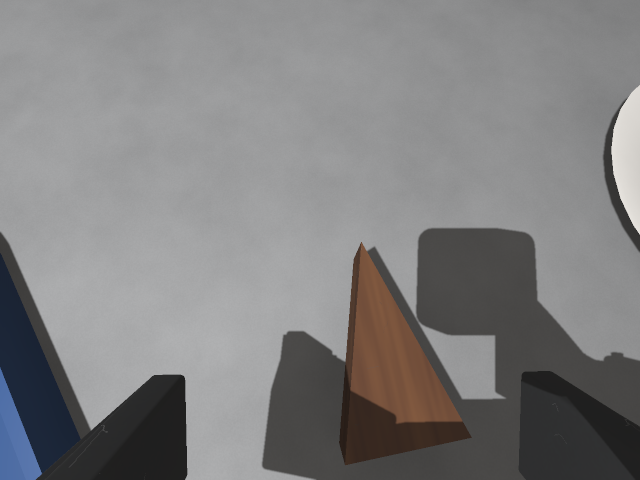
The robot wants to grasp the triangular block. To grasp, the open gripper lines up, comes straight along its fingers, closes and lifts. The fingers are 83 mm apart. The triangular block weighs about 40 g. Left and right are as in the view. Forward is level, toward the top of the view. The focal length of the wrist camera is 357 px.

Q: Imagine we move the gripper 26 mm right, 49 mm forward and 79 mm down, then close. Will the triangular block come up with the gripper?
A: Yes

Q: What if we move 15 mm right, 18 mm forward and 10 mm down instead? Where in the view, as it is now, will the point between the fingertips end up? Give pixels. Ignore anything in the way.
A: (400, 348)

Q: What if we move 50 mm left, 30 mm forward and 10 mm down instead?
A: (182, 306)
